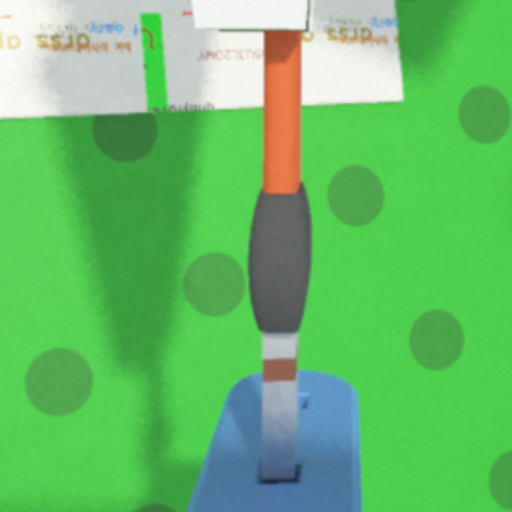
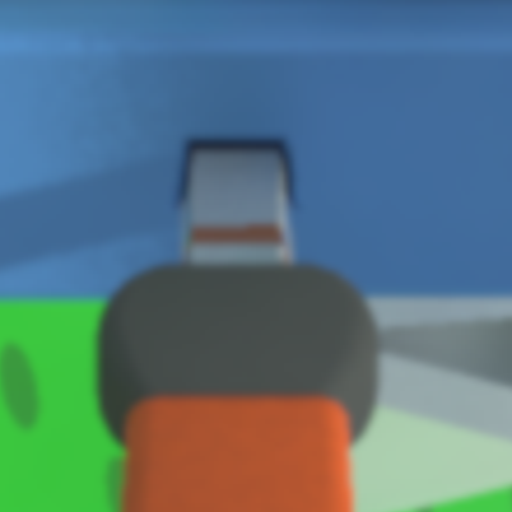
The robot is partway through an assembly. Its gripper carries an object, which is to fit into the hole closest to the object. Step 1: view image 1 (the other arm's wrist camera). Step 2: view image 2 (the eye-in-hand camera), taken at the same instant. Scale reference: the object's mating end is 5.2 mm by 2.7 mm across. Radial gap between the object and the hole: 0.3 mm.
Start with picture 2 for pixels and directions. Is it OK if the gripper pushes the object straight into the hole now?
Yes. It's lined up and straight, so slide it straight in.
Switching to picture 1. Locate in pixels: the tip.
[279, 468]
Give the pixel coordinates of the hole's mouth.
[279, 470]
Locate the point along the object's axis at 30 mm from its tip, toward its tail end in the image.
[282, 126]
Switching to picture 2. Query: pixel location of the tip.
[236, 174]
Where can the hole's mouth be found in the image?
[236, 173]
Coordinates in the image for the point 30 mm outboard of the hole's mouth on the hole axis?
[237, 495]
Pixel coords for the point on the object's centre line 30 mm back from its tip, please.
[237, 497]
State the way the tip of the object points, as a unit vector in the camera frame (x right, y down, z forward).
[-0.01, -0.23, 0.97]
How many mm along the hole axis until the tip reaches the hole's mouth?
0.2 mm
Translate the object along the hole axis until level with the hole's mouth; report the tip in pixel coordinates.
[236, 173]
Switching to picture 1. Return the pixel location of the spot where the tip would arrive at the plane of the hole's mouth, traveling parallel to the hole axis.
[279, 470]
